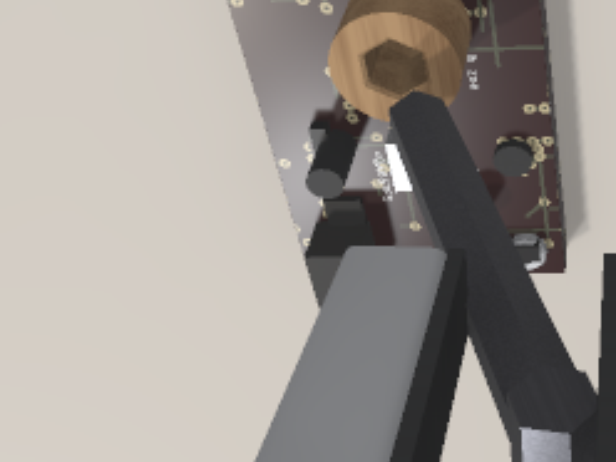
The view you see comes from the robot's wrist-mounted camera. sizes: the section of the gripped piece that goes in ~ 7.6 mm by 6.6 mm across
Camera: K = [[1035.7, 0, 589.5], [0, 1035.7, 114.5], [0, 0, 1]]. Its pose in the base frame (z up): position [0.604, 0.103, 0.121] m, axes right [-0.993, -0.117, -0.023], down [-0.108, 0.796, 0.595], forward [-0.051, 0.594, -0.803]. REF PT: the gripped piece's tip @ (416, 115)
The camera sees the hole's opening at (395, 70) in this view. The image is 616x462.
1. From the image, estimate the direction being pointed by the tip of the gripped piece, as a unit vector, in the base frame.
[0.35, 0.14, -0.93]

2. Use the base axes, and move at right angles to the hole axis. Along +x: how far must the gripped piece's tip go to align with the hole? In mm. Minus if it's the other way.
3.2

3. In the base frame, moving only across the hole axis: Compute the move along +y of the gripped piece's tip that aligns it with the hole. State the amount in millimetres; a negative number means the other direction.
-4.0

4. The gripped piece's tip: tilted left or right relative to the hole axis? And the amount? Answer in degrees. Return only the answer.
Left, 18°

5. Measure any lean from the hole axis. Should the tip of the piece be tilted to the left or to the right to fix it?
The tip should be tilted to the right.

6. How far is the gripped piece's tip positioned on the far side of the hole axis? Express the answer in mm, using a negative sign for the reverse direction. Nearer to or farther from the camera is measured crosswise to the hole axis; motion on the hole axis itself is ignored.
3.2

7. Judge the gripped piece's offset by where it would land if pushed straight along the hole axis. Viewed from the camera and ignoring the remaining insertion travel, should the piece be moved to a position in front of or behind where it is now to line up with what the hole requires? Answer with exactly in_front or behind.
in_front

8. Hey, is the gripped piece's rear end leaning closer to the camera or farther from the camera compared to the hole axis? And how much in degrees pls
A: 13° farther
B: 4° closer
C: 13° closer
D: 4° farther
C

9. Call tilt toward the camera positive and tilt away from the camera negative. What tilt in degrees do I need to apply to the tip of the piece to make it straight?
+13°

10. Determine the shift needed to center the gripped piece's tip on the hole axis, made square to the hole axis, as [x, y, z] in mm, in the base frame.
[3.2, -4.0, 0.0]
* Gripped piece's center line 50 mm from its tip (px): (542, 404)
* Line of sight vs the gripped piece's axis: 31°
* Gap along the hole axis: 3.4 mm
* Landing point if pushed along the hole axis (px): (420, 99)
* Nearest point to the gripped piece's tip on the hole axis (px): (390, 85)
